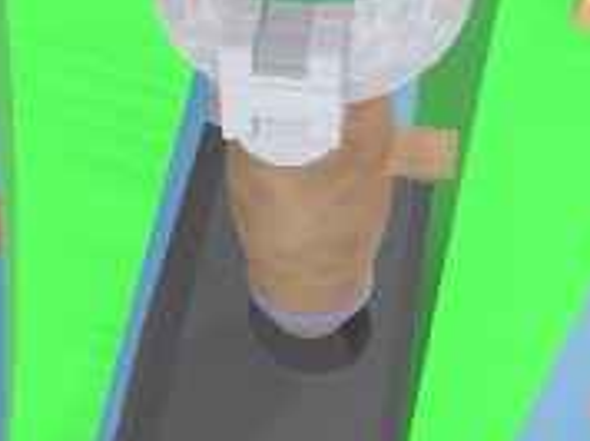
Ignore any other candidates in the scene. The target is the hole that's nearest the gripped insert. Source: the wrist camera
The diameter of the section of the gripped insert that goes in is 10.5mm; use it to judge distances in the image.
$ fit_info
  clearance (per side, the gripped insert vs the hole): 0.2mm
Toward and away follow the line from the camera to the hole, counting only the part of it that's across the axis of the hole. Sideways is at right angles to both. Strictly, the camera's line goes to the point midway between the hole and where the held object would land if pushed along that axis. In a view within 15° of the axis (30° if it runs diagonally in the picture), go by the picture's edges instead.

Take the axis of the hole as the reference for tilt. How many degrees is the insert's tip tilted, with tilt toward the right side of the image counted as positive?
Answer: 15.9°

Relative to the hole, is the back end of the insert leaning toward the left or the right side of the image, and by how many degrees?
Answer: Toward the left side, 15.9 degrees

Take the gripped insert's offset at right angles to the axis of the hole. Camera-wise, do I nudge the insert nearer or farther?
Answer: farther

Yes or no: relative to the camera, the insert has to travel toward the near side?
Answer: No

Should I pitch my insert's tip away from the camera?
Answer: Yes.

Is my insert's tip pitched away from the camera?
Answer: No.
